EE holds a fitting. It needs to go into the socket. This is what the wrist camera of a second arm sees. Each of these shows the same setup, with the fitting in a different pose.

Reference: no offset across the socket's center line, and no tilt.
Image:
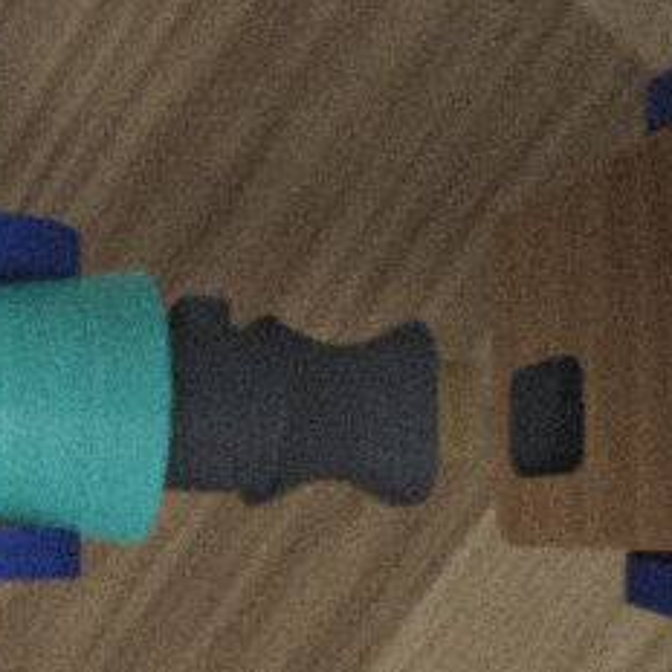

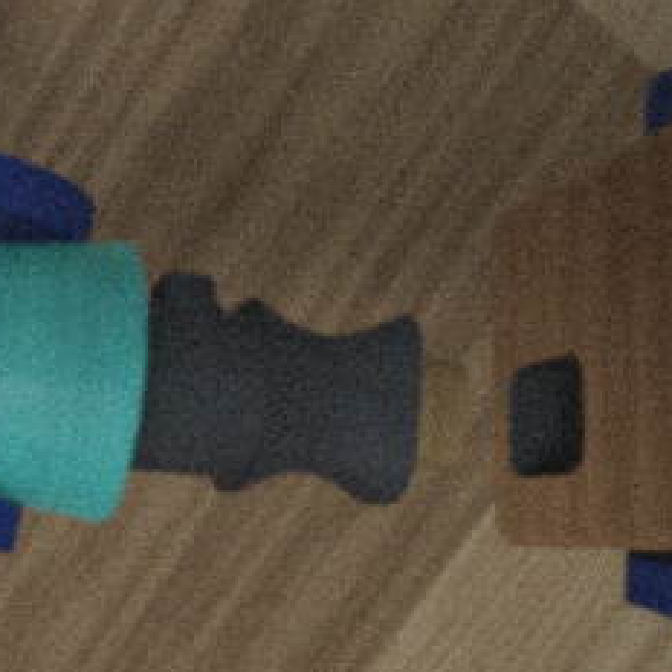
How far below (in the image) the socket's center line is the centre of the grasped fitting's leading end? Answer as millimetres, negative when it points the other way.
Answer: 0.2
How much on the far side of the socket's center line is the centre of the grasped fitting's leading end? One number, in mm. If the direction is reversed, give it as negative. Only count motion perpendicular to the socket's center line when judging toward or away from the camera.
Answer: -2.1

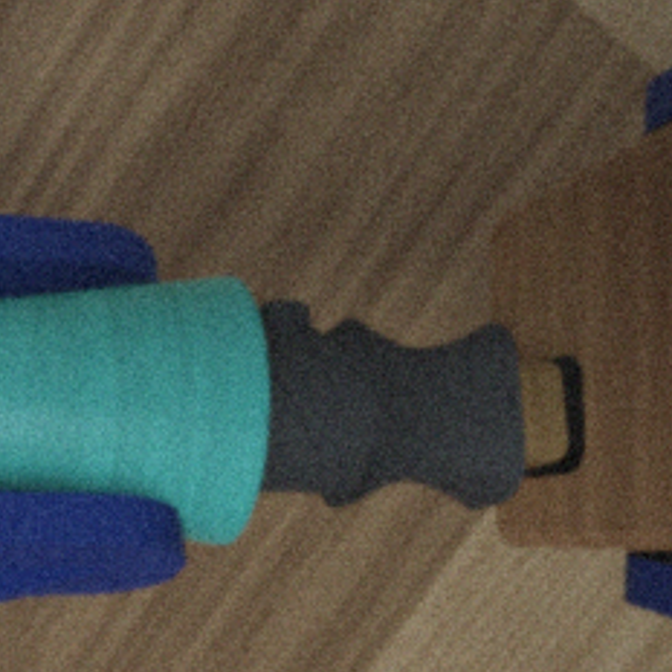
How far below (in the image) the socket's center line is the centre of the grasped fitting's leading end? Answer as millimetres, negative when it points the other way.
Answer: 0.0
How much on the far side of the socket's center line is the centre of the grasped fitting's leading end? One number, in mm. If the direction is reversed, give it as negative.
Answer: 0.3
